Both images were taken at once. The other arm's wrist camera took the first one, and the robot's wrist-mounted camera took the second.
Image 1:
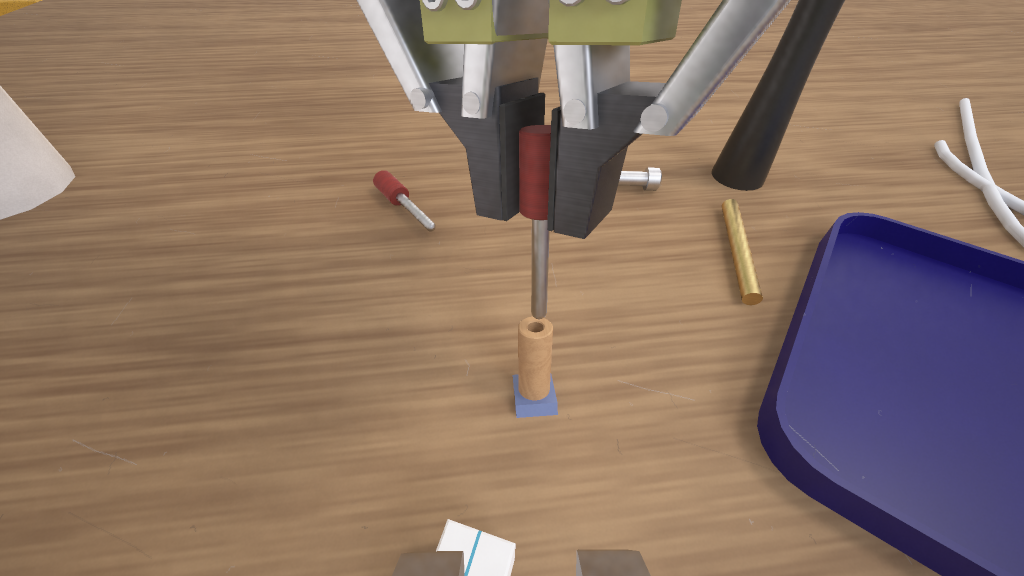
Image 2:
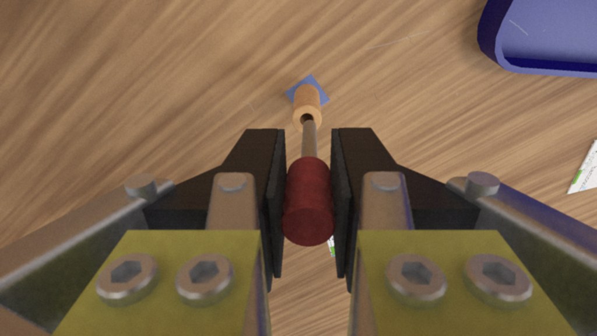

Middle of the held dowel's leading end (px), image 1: x=538, y=317
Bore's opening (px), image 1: x=535, y=326
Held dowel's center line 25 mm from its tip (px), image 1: x=540, y=244
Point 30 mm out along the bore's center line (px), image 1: x=537, y=240
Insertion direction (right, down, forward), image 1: [0.01, 0.83, 0.55]
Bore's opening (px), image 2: x=306, y=120
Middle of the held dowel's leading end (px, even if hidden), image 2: x=309, y=124
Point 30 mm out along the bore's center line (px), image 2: x=306, y=160
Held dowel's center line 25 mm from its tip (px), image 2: x=309, y=157
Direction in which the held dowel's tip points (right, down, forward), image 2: [0.04, -0.50, 0.86]
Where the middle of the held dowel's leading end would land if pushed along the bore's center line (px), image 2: x=309, y=120
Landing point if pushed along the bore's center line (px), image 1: x=538, y=327
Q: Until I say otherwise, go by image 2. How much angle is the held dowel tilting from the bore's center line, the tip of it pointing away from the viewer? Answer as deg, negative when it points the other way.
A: 1
